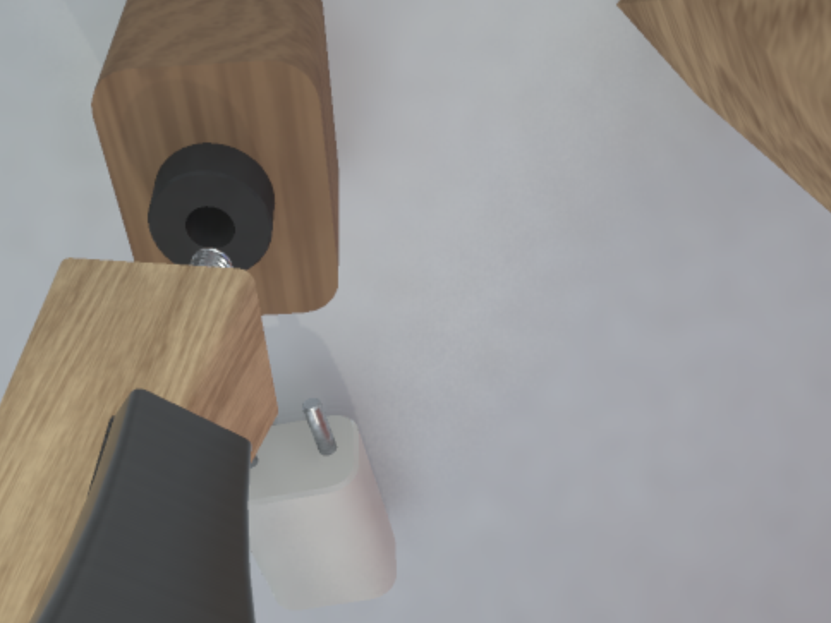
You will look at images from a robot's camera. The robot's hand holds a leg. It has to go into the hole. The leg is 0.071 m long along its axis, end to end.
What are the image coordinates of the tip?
(213, 264)

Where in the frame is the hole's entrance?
(210, 227)

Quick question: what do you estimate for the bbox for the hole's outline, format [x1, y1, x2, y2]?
[185, 206, 235, 248]

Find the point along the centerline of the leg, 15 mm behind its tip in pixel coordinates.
(180, 330)

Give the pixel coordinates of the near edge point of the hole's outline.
(213, 206)

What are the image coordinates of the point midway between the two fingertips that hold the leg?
(117, 512)

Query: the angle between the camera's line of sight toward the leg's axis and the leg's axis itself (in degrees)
41

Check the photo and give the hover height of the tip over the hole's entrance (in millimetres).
9

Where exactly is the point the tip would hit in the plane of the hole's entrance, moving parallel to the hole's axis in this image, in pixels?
(218, 227)

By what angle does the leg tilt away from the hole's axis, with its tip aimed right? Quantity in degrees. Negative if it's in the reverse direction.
11

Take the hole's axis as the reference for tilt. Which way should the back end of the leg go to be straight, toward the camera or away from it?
Toward the camera, by 4°.

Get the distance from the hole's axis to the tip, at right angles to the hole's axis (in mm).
1
